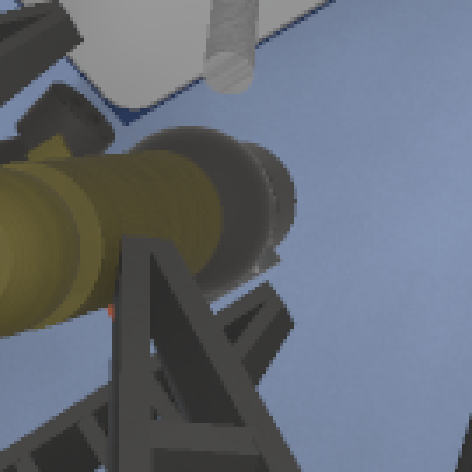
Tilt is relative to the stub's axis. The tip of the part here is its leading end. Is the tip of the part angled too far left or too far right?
Too far right

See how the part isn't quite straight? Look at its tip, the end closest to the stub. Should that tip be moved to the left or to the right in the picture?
Left

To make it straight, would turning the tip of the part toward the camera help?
Yes

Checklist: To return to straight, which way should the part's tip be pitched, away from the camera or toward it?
The tip should be pitched 31.7° toward the camera.

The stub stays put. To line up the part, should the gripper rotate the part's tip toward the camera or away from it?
Rotate the tip 31.7° toward the camera.

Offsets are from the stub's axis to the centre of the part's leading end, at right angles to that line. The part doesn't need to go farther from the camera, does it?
No, it doesn't.

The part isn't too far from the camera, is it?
Yes, it is.

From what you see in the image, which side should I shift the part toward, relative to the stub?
The left

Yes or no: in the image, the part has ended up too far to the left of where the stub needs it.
No

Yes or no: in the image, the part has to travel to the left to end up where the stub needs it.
Yes
